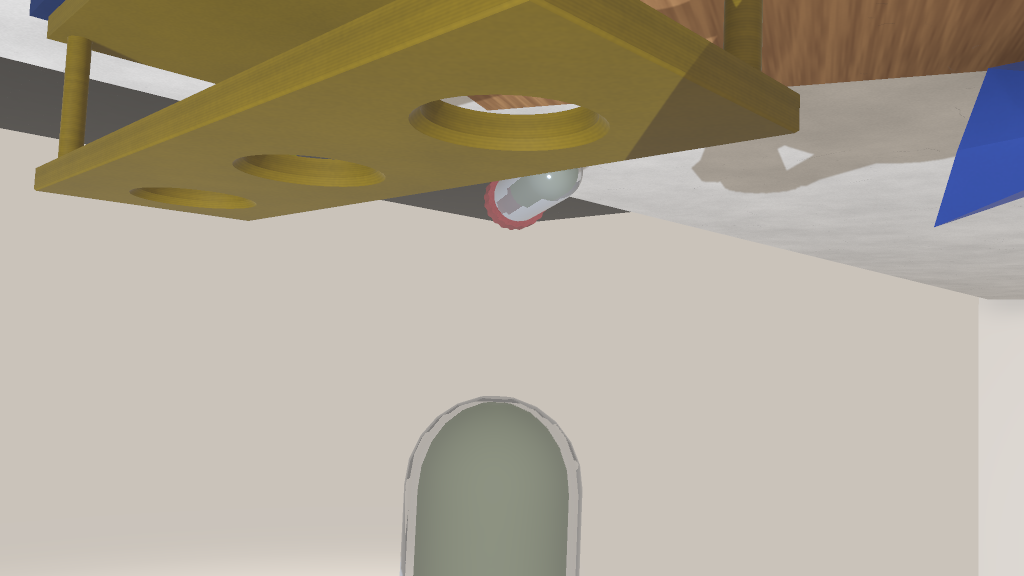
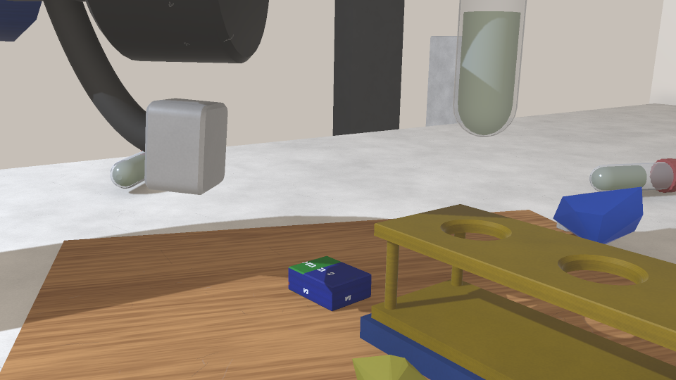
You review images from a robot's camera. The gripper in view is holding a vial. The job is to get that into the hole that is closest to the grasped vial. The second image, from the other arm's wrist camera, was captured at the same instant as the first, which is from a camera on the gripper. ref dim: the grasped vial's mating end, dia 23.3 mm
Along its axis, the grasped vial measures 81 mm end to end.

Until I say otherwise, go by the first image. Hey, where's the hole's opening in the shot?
(509, 126)
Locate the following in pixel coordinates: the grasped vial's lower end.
(497, 397)
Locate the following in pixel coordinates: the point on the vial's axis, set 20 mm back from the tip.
(490, 551)
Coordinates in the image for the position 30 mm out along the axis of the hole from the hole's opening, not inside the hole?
(499, 347)
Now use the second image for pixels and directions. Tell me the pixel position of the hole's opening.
(475, 229)
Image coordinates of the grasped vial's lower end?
(482, 136)
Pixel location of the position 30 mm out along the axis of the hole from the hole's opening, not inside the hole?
(481, 153)
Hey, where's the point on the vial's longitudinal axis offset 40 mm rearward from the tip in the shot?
(490, 25)
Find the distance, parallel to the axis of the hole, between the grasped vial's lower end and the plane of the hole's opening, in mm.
37 mm
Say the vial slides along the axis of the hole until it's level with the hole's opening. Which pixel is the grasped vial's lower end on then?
(475, 229)
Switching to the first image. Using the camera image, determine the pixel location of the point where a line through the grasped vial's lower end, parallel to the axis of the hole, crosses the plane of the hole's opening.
(509, 126)
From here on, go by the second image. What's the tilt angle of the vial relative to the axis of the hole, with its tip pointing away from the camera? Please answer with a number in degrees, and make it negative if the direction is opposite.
0.0
